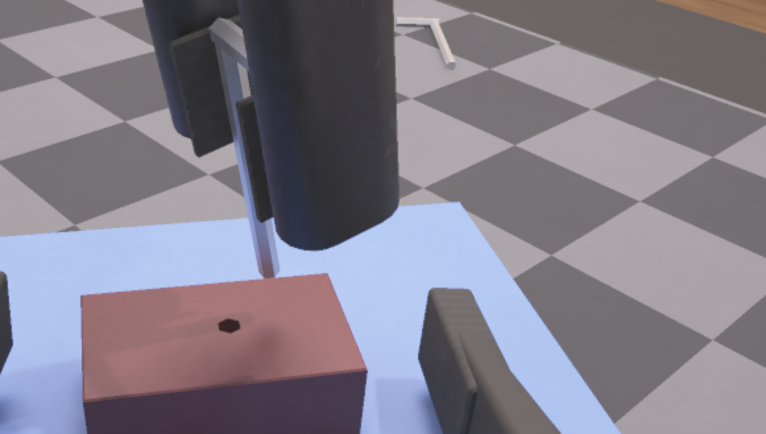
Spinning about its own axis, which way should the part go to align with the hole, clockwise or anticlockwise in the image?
It should go clockwise.

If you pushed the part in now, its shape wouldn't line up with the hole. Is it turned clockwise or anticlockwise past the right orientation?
It's turned anticlockwise past it.

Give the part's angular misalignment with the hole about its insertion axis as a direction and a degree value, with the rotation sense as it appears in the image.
anticlockwise 19 deg

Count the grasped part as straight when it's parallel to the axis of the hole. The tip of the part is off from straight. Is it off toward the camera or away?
away

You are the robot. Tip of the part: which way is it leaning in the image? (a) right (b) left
a

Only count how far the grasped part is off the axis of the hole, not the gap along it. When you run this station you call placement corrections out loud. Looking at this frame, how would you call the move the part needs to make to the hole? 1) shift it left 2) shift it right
1

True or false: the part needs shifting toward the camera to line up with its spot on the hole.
True

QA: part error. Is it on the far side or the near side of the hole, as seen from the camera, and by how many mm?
Far side, 2.8 mm
